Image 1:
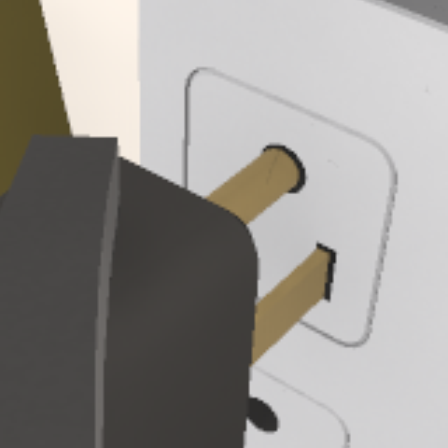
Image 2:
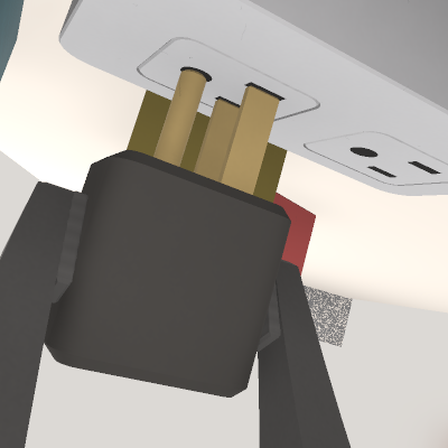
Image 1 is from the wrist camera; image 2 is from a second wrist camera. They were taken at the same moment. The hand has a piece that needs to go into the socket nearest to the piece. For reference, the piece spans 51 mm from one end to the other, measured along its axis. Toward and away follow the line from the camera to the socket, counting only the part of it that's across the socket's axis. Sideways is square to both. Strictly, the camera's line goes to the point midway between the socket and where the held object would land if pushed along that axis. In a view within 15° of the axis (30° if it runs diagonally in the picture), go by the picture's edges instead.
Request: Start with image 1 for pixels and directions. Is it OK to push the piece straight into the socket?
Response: Yes. It's lined up and straight, so slide it straight in.
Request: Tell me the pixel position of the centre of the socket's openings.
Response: (278, 212)
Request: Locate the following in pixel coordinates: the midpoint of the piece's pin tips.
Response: (278, 210)
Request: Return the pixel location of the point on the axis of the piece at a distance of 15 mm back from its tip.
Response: (192, 283)
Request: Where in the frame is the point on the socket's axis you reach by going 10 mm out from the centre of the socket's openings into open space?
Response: (223, 259)
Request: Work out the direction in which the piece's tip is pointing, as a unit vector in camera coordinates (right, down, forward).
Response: [0.60, -0.55, 0.58]
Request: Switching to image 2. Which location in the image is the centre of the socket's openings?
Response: (224, 87)
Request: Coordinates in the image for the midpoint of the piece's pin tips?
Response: (222, 87)
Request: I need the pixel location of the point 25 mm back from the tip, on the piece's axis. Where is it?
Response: (182, 218)
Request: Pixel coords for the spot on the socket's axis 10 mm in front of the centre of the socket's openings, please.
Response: (209, 138)
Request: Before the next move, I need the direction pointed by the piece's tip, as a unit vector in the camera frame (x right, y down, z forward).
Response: [0.27, -0.94, 0.20]
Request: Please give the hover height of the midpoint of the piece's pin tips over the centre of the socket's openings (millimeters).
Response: 0.2 mm
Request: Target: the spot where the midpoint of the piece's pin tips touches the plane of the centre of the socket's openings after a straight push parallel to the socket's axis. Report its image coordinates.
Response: (223, 86)
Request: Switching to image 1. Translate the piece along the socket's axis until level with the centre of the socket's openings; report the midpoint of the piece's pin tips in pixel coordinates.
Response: (279, 209)
